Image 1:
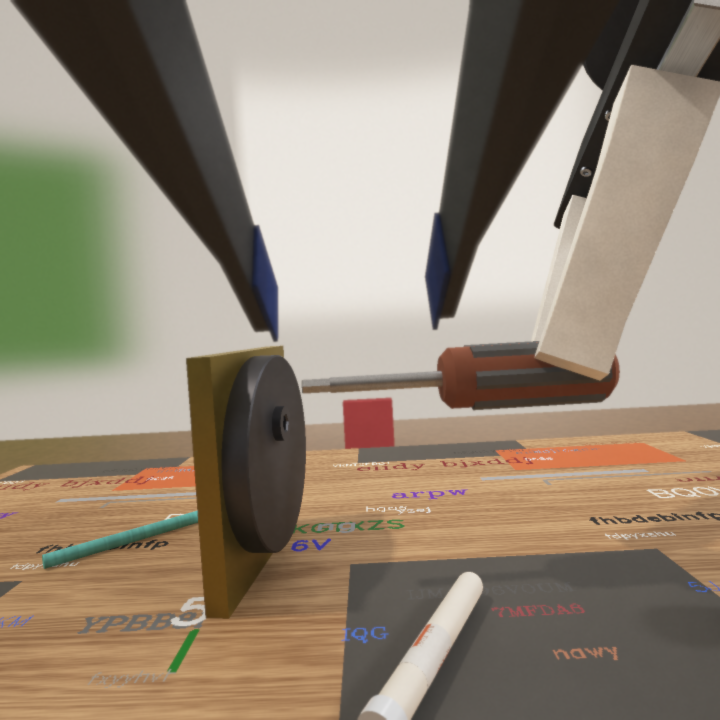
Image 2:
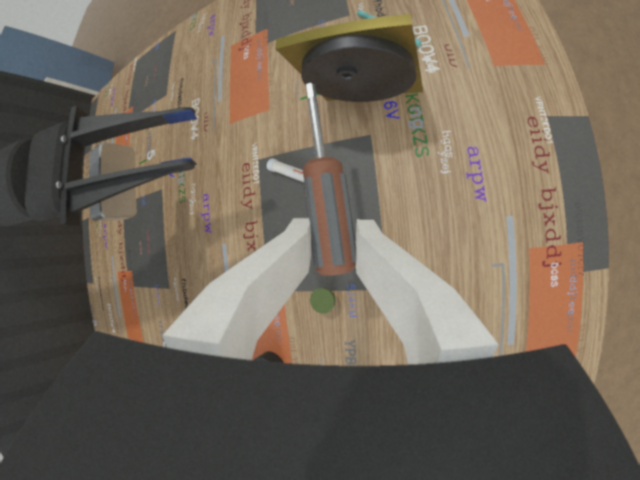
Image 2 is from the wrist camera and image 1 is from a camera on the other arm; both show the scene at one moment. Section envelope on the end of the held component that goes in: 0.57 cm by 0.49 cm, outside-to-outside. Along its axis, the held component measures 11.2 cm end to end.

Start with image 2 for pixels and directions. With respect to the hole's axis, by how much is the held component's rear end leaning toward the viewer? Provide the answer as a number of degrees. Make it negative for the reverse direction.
4

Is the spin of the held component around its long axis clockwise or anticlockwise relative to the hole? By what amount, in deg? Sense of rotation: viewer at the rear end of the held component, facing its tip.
6 degrees clockwise

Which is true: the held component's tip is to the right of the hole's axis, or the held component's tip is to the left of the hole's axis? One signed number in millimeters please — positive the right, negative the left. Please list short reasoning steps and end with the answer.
Tip at [310, 85], hole at [346, 76]
Gap along the axis ≈ 12.3 mm
Pushed straight in, it lands at [310, 68]
Its miss has a component of 36.3 px to the left
Scale that way ≈ 1.6 px/mm
Offset = 36.3 / 1.6 = 22.7 mm
So: -22.7

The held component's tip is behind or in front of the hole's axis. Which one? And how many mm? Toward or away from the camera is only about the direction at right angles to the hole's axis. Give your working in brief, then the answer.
Image 2: tip at [310, 85], hole at [346, 76]
Image 1: tip at [302, 386], hole at [285, 423]
Let g be the gap along the axis, d the offset away from image 2's camera, and s the offset to the right in image 2
s ≈ -22.7 mm
In image 2 it looks 5.5 mm out along the axis: 0.86 g + 0.5 d + 0.03 s = 5.5
In image 1 it looks -12.7 mm across the axis (down is positive): 0.98 d + 0.18 s = -12.7
Solving: g = 12.3 mm, d = -8.8 mm
So: 8.8 mm in front
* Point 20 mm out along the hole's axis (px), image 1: [335, 421]
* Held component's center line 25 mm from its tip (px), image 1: [372, 382]
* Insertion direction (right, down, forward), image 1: [-0.99, 0.04, 0.12]
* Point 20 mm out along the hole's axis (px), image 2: [347, 102]
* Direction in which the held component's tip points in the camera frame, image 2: [-0.13, -0.99, 0.02]
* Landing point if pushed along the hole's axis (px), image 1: [268, 388]

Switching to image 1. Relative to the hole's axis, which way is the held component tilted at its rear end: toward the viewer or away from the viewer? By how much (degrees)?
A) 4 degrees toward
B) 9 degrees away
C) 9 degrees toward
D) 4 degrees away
B
